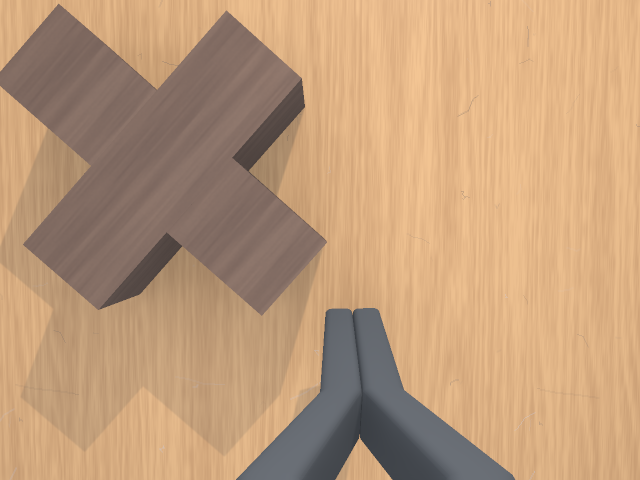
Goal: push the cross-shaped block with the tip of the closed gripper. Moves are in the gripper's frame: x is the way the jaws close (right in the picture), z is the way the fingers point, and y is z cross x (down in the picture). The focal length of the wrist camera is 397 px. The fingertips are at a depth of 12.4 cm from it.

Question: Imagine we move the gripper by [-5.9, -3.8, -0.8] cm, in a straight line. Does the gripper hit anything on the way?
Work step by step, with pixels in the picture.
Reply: Path of the gripper's tip: [351, 334] to [121, 245]
Height above the table: 1.0 cm to 3.5 cm
After 1.6 cm, a finger hits the cross-shaped block at [279, 292].
Answer: Yes

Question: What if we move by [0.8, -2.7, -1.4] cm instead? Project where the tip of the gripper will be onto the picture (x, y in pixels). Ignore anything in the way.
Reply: [391, 290]

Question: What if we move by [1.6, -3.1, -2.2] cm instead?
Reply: [436, 297]
